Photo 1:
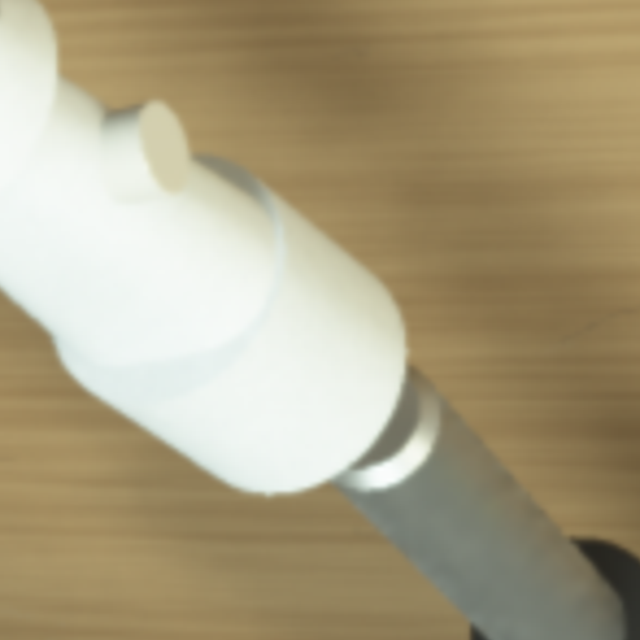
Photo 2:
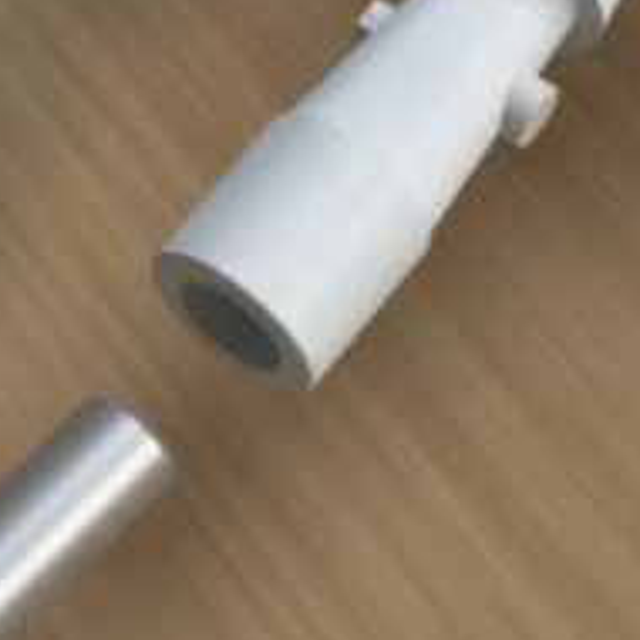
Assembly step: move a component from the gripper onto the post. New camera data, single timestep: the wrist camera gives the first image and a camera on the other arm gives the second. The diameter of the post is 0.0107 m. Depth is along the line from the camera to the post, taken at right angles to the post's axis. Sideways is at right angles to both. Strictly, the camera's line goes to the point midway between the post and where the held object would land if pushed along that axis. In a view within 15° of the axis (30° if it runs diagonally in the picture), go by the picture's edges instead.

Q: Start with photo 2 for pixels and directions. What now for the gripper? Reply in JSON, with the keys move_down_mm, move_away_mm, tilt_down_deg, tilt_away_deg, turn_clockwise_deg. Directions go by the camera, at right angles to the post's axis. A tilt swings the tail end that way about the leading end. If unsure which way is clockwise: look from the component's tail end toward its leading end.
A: {"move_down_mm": 1.1, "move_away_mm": 1.9, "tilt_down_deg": 6, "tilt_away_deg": 1, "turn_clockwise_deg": 0}
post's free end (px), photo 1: (366, 416)
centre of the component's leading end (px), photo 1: (290, 372)
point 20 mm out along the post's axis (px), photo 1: (254, 297)
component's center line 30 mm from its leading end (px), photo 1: (62, 200)
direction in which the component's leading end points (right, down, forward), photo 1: [0.62, 0.47, 0.63]
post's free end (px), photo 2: (137, 433)
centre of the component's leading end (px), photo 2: (229, 326)
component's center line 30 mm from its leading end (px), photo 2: (429, 89)
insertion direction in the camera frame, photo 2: [-0.69, 0.68, -0.26]
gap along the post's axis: 13 mm
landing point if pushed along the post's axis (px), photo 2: (133, 419)
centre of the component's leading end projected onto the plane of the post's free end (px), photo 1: (359, 444)

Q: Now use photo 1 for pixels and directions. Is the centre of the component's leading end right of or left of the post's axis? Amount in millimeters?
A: left, 2 mm

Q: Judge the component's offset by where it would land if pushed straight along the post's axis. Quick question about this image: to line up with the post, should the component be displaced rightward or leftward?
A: It should be displaced rightward.
